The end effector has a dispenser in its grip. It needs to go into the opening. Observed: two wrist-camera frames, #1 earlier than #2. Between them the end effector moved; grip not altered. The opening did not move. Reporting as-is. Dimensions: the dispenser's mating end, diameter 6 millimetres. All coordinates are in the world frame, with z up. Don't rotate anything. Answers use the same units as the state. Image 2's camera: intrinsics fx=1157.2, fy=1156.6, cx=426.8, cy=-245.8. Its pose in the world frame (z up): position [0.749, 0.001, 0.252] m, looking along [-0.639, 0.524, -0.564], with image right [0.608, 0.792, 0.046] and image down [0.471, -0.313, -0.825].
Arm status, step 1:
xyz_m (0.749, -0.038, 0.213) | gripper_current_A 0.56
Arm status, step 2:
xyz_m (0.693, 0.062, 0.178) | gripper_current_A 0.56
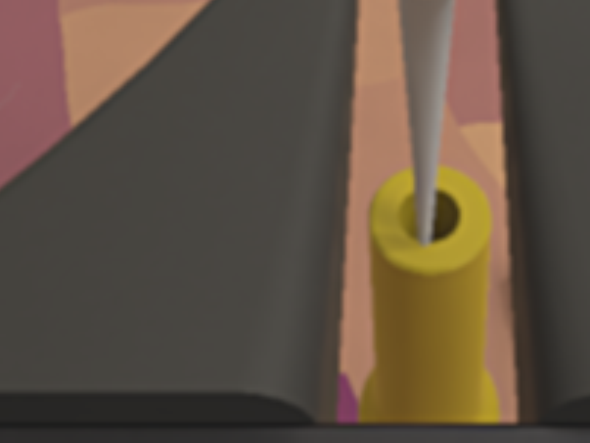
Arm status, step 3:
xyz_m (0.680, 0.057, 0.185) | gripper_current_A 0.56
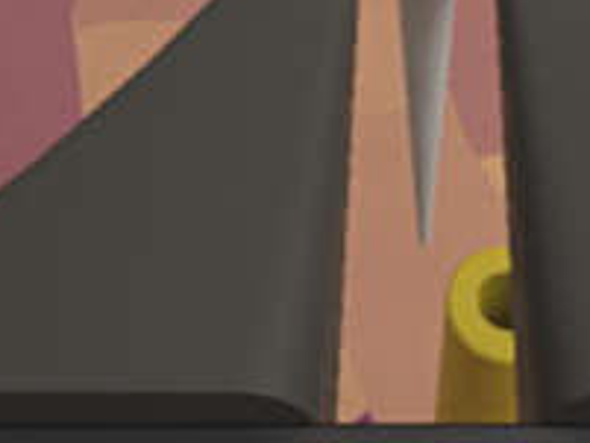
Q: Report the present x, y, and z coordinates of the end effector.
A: (0.680, 0.057, 0.185)
